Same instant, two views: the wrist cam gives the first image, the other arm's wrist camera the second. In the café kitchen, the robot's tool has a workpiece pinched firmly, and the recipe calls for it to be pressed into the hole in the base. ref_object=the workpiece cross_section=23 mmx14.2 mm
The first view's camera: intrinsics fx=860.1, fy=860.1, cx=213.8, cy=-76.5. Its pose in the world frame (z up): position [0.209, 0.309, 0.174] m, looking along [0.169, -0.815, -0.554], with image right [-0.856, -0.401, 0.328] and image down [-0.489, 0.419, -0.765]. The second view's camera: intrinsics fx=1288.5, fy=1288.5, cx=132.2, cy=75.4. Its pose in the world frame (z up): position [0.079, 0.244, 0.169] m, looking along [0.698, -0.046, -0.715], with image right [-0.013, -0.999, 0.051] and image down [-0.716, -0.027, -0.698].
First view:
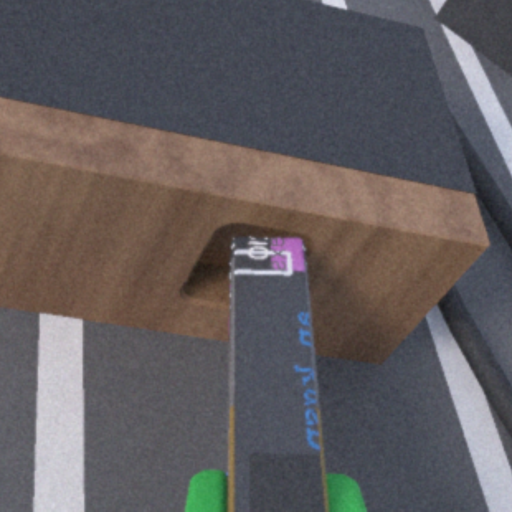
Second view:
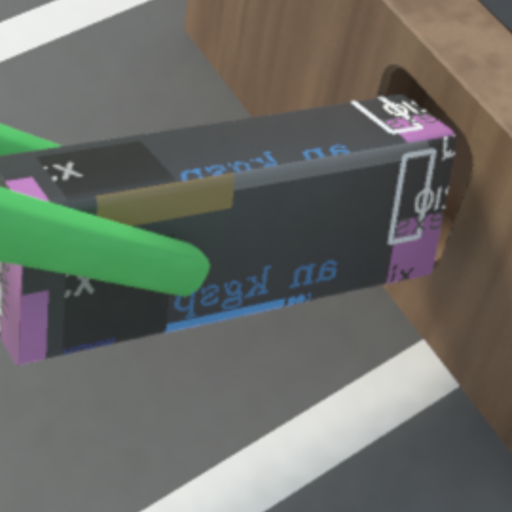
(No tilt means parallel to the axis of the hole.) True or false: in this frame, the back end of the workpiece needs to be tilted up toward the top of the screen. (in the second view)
False

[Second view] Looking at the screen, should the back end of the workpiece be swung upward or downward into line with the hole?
downward

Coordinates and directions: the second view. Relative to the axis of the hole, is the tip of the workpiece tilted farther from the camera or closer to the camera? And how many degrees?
Farther, 4.2°

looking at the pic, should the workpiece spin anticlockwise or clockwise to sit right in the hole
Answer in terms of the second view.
clockwise

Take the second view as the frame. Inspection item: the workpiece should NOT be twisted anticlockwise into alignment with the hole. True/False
True

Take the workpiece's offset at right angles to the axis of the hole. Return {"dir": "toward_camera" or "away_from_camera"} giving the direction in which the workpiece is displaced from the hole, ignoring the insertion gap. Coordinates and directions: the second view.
{"dir": "toward_camera"}

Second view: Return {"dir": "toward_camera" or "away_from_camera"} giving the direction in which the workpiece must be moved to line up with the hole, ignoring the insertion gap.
{"dir": "away_from_camera"}

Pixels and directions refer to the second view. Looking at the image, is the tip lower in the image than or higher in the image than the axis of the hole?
Lower

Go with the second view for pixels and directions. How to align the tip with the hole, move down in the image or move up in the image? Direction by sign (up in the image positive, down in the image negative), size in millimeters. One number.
2.2
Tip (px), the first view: (266, 280)
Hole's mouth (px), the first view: (245, 270)
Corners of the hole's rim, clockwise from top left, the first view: (223, 222), (316, 239), (264, 313), (178, 299)
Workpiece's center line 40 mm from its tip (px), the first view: (273, 488)
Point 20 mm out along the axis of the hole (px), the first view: (251, 371)
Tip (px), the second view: (414, 184)
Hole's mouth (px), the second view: (410, 169)
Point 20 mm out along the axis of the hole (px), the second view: (295, 215)
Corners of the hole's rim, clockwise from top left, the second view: (391, 58), (475, 151), (429, 274), (356, 184)
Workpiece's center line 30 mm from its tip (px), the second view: (227, 219)
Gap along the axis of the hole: 2.4 mm
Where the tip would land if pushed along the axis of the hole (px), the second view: (428, 178)
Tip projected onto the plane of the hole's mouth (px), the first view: (265, 268)
